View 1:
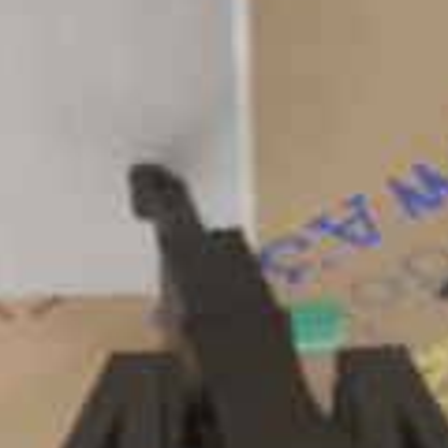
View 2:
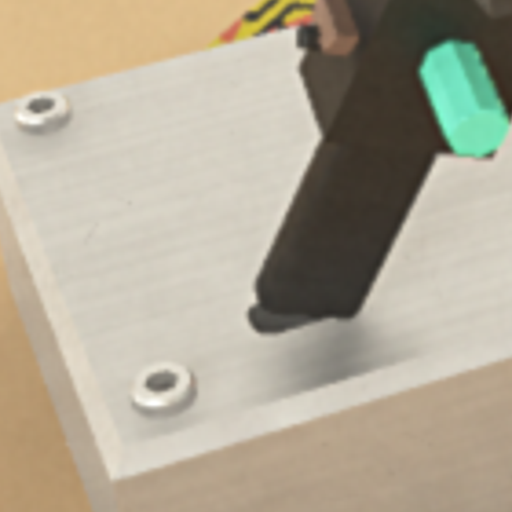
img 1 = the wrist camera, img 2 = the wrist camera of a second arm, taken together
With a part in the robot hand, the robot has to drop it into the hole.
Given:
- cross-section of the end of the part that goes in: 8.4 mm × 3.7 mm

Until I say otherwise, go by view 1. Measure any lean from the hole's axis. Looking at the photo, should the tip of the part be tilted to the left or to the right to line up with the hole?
To the right.

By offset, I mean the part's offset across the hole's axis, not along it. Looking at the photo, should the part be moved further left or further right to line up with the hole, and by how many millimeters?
Further left, 2 mm

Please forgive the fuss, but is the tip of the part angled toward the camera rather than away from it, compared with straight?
No

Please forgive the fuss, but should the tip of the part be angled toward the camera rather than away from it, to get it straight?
Yes

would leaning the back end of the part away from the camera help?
yes
